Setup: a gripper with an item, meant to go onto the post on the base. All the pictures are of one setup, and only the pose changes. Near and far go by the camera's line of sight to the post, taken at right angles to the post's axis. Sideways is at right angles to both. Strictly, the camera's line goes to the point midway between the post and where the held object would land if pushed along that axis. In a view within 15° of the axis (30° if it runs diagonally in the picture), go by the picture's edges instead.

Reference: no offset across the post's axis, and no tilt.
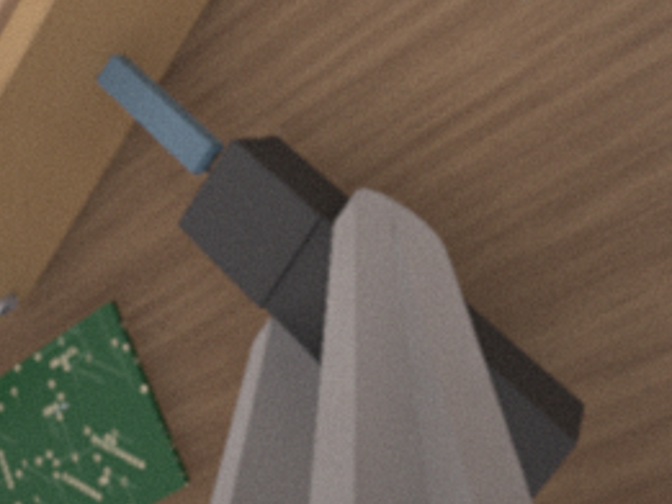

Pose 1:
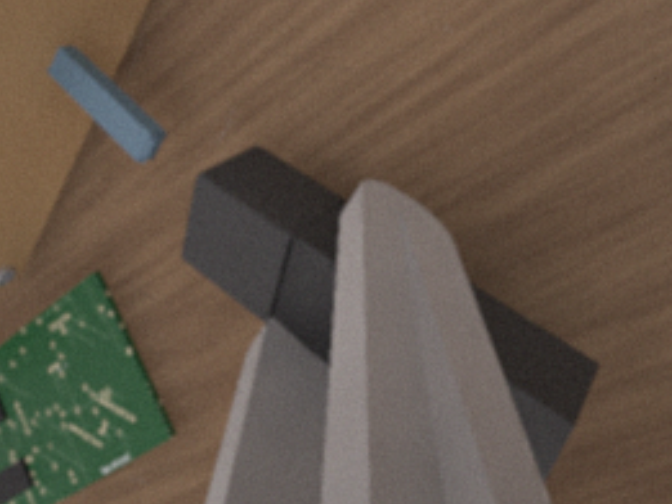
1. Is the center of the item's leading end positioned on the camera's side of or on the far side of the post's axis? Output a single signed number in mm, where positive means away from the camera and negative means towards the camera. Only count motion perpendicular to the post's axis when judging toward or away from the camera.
+2.1
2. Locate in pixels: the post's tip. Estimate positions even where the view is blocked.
(154, 149)
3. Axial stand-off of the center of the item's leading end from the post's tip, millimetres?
12.1 mm
